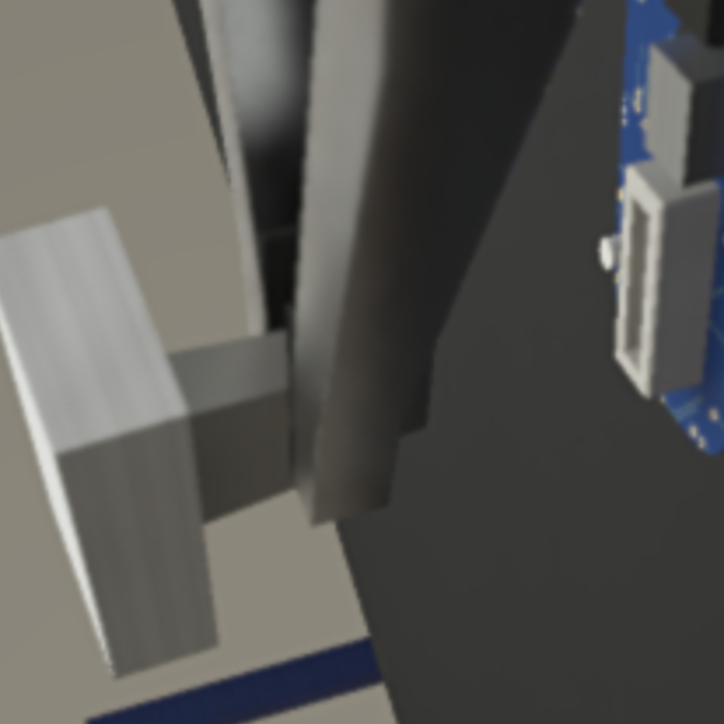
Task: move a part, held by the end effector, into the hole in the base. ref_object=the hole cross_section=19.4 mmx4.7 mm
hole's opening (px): [635, 287]
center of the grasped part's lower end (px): [427, 369]
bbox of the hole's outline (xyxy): [623, 194, 649, 373]
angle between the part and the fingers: 90 degrees
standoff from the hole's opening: 26.0 mm
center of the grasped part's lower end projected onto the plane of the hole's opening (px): [649, 308]
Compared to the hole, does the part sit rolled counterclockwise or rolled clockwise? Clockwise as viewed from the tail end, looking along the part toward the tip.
clockwise
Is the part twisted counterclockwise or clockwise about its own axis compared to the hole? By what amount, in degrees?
18 degrees clockwise
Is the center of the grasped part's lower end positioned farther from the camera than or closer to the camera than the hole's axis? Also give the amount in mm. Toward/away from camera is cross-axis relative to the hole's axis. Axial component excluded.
2.7 mm closer
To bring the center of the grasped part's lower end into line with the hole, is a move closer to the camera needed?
no
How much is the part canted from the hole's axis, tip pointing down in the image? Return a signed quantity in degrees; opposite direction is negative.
-1
